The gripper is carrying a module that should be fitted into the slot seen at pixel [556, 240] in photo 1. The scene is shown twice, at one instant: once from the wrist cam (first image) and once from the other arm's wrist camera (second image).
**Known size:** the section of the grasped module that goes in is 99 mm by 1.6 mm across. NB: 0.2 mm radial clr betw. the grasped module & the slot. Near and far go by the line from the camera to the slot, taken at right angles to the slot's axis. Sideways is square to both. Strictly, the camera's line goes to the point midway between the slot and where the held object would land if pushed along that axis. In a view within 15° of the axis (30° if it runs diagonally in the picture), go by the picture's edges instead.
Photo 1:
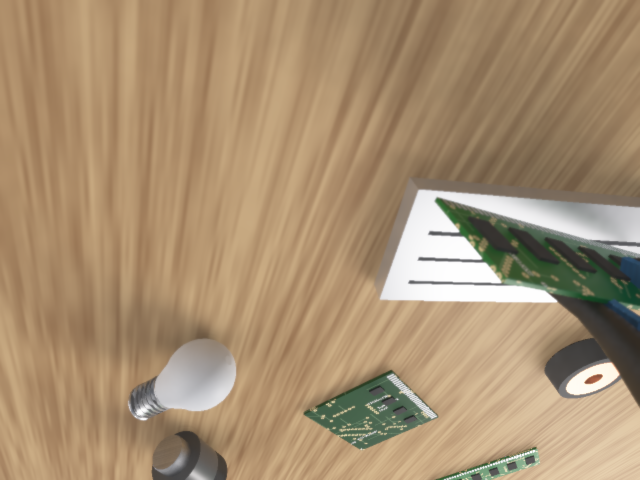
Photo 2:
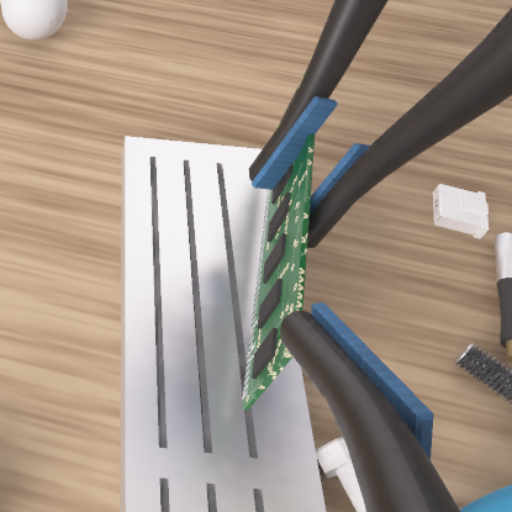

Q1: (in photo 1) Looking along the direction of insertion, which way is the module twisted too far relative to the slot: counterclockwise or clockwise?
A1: clockwise
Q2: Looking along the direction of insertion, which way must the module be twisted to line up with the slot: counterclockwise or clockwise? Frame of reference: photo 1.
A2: counterclockwise
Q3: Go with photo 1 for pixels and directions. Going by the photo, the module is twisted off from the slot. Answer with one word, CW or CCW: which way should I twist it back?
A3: CCW
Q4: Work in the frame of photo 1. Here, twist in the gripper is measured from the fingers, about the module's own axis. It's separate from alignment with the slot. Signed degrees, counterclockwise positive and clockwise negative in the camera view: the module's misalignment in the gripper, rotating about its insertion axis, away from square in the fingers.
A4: -29°
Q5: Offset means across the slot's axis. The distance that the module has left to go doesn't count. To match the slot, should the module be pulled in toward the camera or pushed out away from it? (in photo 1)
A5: Pushed out
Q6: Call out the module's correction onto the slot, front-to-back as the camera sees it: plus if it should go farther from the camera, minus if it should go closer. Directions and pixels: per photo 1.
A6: +10.9 mm
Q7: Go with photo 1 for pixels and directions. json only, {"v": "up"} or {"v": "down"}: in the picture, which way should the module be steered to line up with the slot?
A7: {"v": "down"}
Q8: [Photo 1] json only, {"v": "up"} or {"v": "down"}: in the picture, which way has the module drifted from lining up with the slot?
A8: {"v": "up"}
